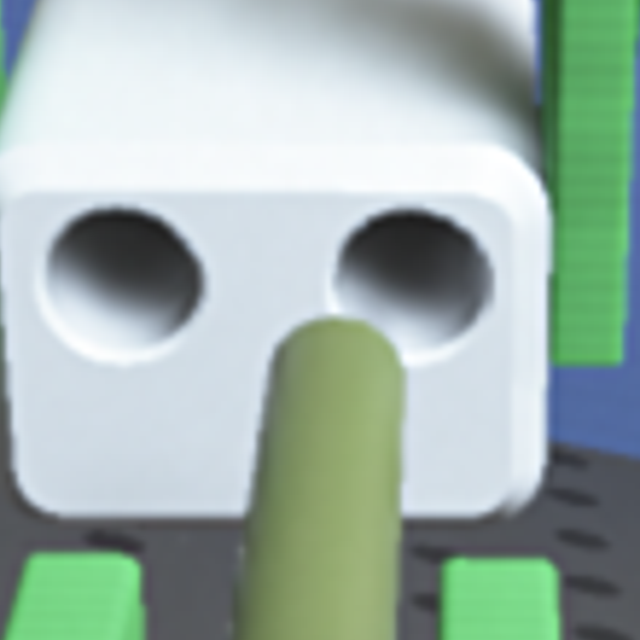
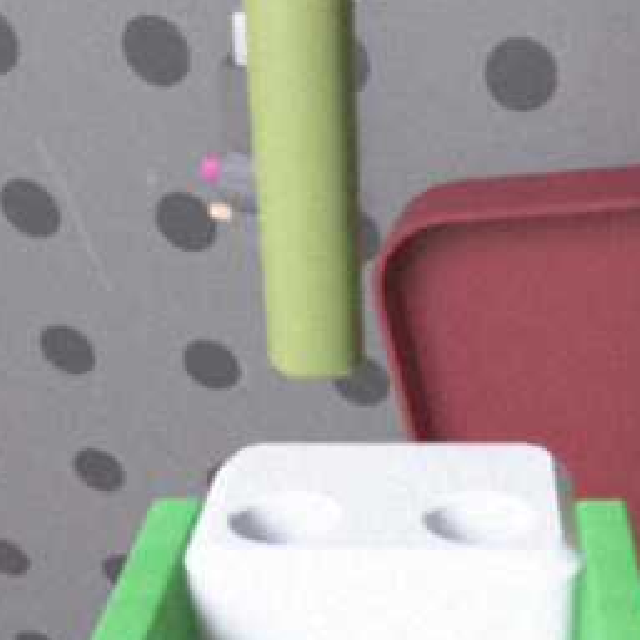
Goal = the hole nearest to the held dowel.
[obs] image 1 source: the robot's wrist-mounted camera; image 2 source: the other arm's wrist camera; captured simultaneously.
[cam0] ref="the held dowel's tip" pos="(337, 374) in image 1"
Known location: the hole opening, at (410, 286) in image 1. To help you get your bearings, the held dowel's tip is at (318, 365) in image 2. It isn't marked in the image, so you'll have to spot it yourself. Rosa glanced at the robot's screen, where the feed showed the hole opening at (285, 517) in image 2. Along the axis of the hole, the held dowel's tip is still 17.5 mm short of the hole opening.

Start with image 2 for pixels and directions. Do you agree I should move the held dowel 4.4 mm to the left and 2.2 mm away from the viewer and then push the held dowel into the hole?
Not yet. Swing the held dowel's back end 2° away from the viewer, pivoting on its tip. Then make that move, and slide it straight in.
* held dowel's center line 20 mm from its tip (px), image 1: (324, 509)
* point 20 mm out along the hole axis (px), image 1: (408, 413)
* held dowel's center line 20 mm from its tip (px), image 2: (306, 155)
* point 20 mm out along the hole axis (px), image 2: (270, 335)
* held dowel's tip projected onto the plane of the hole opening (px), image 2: (327, 524)
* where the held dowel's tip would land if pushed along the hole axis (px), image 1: (344, 265)

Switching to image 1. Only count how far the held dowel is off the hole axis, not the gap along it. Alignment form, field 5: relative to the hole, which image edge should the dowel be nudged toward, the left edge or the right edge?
Right edge

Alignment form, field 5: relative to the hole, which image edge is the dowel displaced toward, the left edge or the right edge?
Left edge
